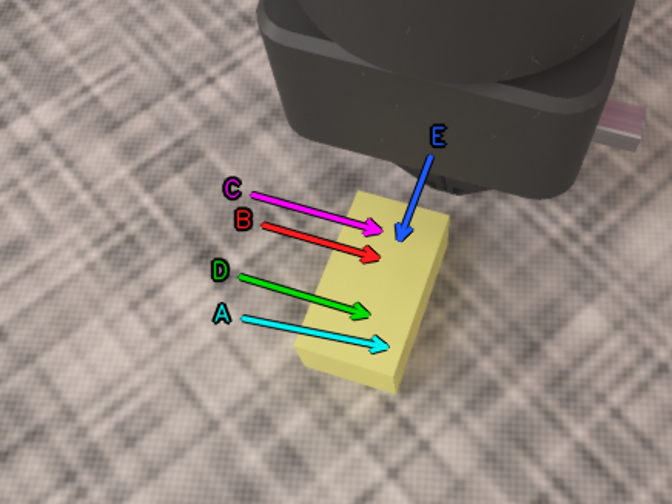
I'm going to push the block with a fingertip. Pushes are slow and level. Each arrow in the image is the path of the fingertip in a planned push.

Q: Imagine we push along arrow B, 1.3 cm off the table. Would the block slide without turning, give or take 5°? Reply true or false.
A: false
